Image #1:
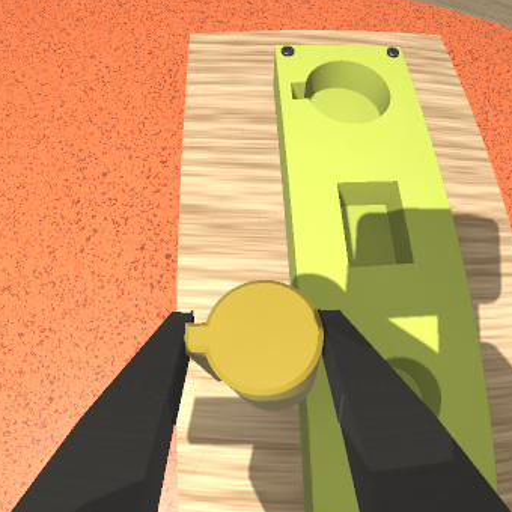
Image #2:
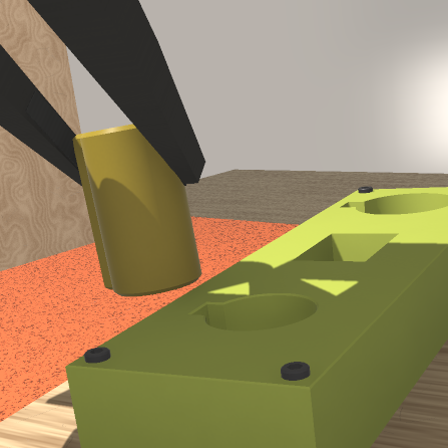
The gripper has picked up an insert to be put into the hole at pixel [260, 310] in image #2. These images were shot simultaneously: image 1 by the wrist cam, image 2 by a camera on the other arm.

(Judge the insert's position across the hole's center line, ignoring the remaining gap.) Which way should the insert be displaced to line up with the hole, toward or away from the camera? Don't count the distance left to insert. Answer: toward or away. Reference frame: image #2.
toward

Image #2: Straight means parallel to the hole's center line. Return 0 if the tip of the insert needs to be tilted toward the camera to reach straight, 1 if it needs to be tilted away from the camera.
1

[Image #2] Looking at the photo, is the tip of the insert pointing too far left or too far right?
It's pointing too far right.

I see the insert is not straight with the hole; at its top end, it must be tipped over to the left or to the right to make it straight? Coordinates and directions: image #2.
It must be tipped to the right.

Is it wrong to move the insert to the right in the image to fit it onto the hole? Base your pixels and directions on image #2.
No
